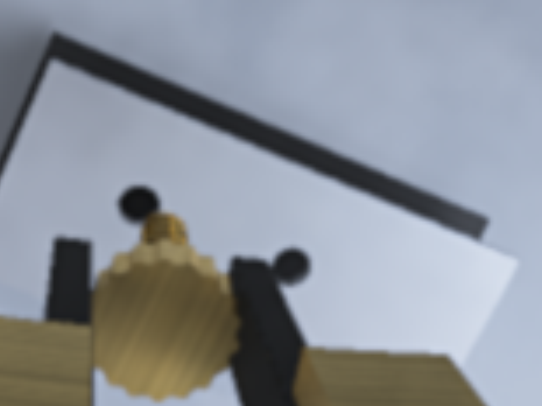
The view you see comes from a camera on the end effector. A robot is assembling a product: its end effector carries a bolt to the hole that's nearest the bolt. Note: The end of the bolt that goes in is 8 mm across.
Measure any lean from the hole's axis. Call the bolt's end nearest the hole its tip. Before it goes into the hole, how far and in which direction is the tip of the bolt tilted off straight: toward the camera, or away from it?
3° away from the camera

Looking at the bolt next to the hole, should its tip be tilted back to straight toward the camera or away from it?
Its tip should be tilted back toward the camera.

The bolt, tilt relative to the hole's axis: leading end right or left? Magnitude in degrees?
3° right

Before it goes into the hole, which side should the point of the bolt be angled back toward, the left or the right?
It should be angled back toward the left.

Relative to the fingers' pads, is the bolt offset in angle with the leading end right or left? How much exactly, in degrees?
5° right

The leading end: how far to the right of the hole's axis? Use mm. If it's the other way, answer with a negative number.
3.9

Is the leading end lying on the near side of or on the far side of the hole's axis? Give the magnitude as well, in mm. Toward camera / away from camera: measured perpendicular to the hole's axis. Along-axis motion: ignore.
3.1 mm to the near side

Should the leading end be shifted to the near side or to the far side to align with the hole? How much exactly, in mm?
3.1 mm to the far side

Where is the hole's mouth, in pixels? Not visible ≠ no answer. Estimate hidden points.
(138, 205)

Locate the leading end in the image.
(163, 233)

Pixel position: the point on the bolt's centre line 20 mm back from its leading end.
(162, 273)

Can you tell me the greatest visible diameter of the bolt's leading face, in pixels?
46

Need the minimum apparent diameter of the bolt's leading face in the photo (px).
44

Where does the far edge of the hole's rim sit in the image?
(141, 226)

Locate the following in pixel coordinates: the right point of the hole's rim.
(160, 203)

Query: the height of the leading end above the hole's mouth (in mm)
26.7

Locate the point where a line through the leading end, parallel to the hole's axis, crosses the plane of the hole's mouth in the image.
(156, 188)
